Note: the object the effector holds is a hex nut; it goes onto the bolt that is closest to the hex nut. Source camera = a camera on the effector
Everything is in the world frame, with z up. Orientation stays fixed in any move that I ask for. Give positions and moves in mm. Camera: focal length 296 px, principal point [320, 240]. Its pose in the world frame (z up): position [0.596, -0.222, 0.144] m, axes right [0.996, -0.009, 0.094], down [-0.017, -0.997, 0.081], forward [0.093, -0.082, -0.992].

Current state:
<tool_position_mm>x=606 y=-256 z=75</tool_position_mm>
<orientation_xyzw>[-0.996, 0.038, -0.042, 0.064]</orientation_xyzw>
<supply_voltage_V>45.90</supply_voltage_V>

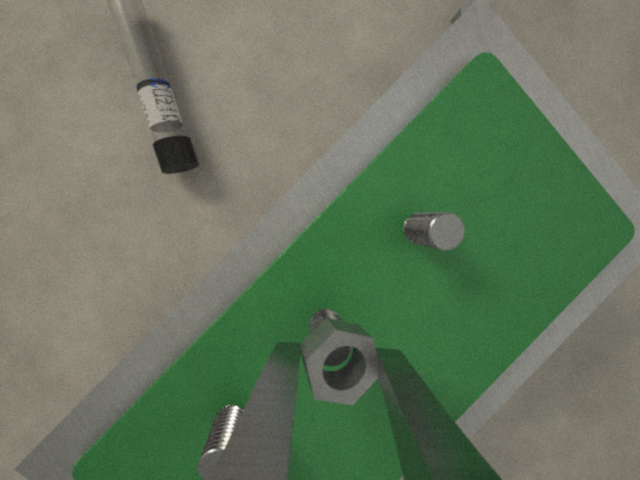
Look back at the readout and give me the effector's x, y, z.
x=606 y=-256 z=75
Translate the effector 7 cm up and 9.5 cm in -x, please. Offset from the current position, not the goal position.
x=-95 y=0 z=70
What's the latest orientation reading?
[-0.996, 0.038, -0.042, 0.064]
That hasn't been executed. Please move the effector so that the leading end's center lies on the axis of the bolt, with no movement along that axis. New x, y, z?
x=606 y=-256 z=75
